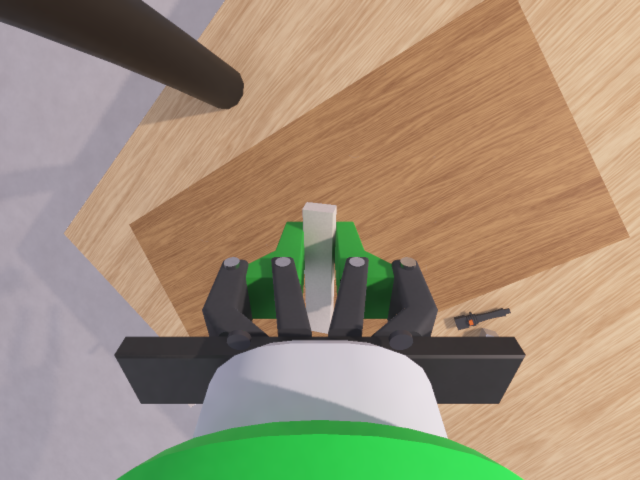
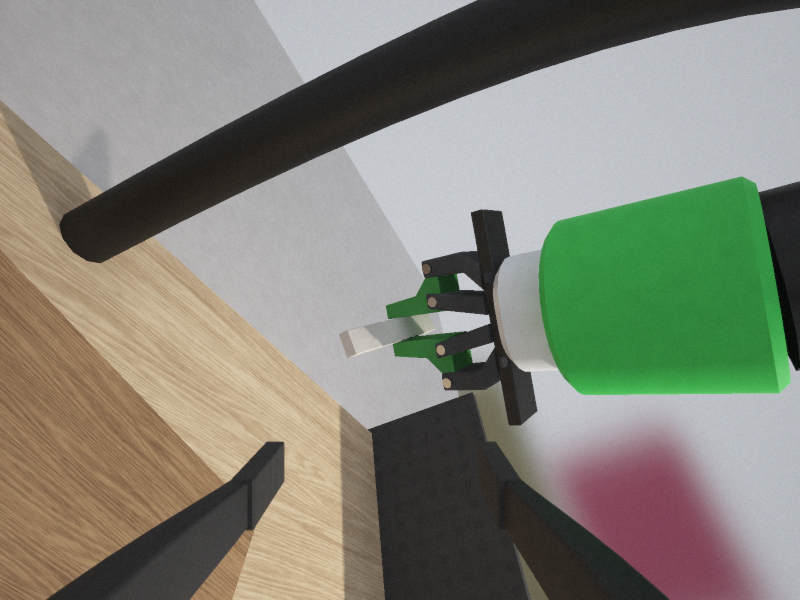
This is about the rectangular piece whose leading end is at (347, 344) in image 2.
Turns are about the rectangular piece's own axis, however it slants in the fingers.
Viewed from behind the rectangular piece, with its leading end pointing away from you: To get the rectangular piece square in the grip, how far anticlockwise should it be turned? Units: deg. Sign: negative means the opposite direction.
14

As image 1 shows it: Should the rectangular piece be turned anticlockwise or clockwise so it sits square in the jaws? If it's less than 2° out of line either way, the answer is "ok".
anticlockwise

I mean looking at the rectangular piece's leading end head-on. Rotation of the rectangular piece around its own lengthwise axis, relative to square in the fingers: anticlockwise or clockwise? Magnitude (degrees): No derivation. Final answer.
14° anticlockwise

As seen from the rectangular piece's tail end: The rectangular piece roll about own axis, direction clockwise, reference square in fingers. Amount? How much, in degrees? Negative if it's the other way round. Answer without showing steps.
14
